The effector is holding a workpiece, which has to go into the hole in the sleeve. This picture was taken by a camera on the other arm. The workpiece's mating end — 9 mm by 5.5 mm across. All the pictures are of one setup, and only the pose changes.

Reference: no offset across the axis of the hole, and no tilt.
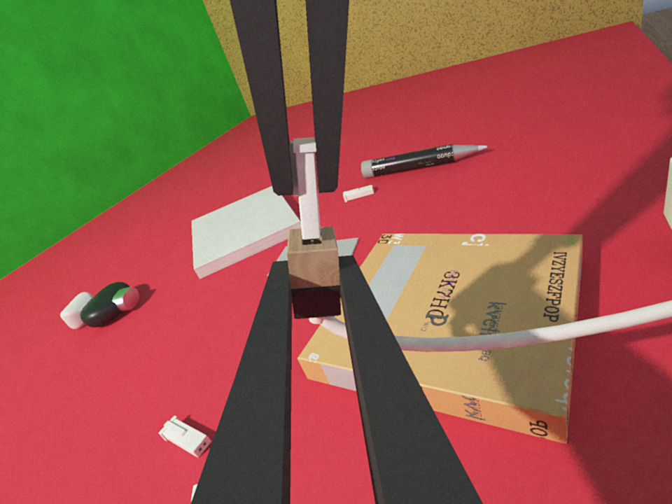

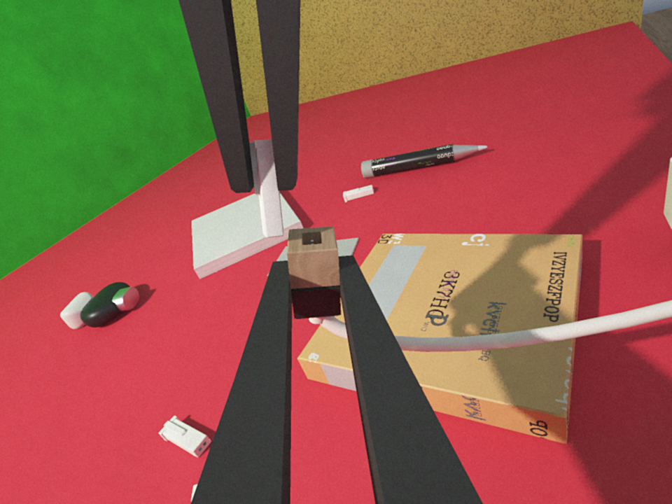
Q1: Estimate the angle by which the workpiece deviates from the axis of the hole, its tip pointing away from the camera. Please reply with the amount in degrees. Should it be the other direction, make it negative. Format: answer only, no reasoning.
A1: -14
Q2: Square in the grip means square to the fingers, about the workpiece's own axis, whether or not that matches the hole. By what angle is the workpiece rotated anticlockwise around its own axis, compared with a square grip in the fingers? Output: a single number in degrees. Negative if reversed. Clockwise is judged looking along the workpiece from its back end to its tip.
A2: 14
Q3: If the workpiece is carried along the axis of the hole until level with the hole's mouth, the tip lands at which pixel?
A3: (274,240)
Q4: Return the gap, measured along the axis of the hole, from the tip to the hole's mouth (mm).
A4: 2

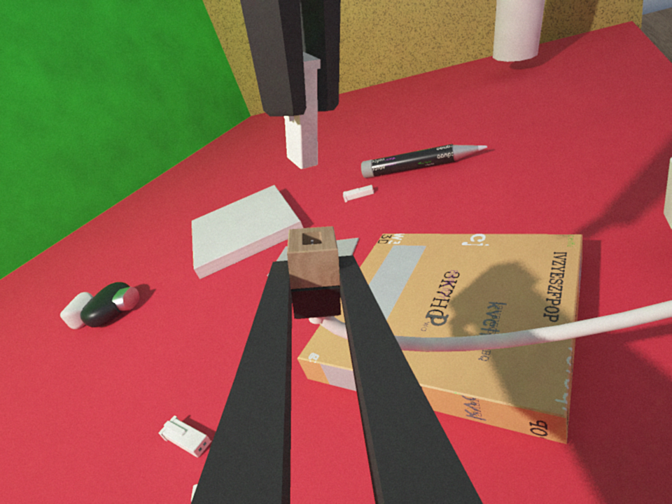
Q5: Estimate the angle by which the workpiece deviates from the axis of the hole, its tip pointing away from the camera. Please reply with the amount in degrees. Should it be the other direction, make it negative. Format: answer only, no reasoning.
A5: 14
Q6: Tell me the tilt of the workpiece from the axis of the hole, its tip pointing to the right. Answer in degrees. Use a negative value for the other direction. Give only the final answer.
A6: -3
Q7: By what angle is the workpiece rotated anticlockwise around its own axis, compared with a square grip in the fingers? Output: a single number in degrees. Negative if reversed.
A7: -25
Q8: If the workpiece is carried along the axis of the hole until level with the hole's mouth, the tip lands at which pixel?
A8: (308,236)
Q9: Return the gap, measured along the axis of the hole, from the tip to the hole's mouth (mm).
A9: 24

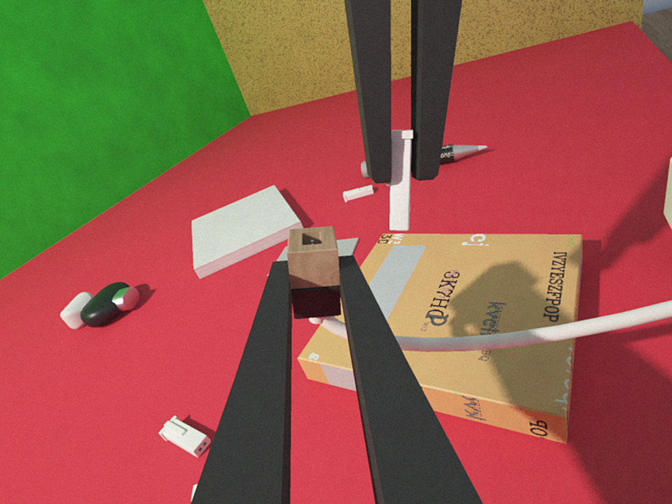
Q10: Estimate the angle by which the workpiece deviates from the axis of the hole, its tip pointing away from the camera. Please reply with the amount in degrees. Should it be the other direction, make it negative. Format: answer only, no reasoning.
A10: -7
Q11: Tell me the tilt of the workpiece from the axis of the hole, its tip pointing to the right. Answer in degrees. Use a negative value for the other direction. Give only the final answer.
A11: -1
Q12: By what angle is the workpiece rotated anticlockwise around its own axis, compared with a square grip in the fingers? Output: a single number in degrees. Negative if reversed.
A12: -15
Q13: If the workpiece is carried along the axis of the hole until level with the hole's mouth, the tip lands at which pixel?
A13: (399,236)
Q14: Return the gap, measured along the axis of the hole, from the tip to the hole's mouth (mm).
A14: 3

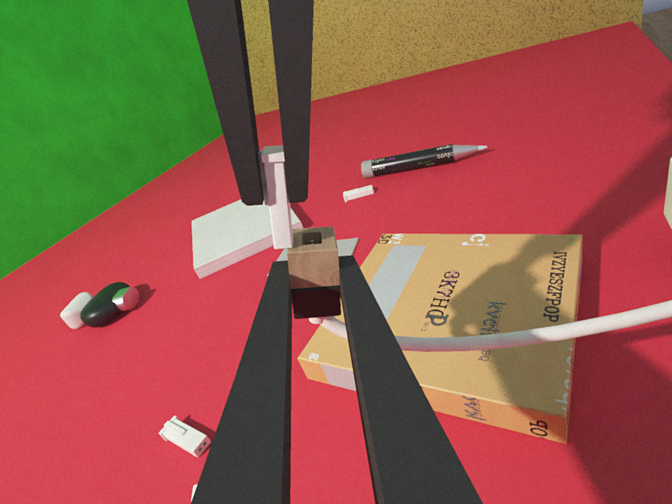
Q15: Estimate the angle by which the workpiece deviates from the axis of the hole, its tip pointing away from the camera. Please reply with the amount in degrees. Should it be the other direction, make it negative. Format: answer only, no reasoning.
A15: 1
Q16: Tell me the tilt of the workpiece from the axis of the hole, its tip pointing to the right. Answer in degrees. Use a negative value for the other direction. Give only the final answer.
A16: 0
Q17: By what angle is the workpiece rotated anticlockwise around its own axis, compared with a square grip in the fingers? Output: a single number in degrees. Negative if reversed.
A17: 0
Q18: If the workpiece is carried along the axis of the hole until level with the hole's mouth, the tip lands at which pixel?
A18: (284,243)
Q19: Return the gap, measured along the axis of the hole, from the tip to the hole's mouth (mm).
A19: 0

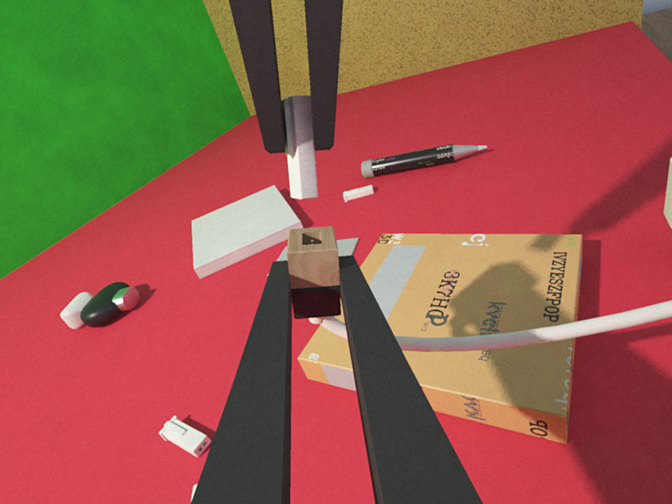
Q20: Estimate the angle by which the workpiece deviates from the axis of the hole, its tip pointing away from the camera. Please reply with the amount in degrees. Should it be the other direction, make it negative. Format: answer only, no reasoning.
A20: -12
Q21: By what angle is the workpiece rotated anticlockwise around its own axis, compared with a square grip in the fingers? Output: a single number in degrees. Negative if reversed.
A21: 21
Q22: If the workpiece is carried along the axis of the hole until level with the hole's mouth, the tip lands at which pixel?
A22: (307,237)
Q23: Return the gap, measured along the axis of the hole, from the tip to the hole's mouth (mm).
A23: 13

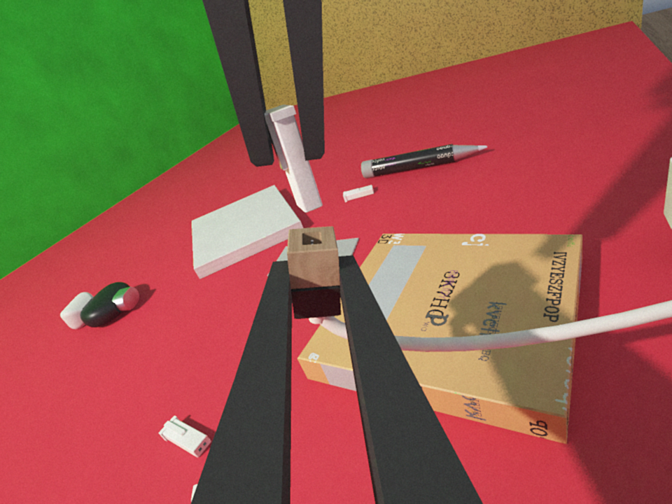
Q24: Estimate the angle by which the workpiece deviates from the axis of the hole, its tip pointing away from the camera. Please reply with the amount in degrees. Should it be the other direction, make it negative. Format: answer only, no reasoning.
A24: 2
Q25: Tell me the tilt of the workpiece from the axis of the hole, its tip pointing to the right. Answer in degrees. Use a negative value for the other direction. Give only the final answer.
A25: 13
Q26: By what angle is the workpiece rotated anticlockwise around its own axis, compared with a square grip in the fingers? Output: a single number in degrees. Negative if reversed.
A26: 17
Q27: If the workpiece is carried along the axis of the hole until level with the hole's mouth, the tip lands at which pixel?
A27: (312,242)
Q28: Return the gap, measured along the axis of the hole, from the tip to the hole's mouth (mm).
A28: 12

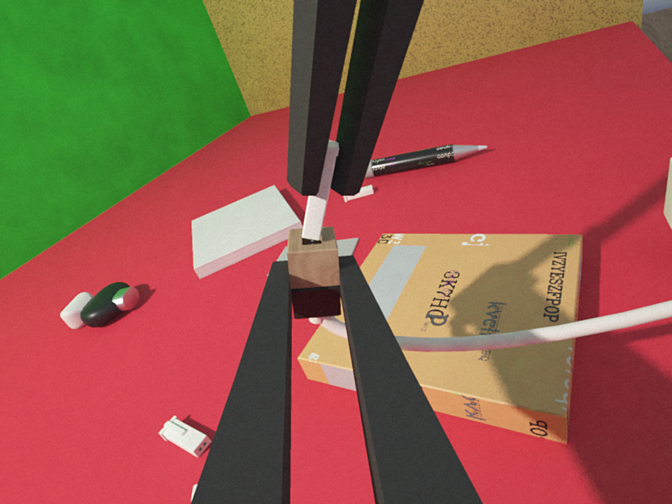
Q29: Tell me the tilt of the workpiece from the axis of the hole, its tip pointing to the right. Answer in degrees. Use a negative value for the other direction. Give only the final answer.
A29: -14
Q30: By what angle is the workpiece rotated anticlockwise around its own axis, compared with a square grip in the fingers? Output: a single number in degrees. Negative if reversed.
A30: -31
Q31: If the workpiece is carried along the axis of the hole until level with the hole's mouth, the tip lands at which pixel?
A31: (311,238)
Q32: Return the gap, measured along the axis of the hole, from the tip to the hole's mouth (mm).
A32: 1
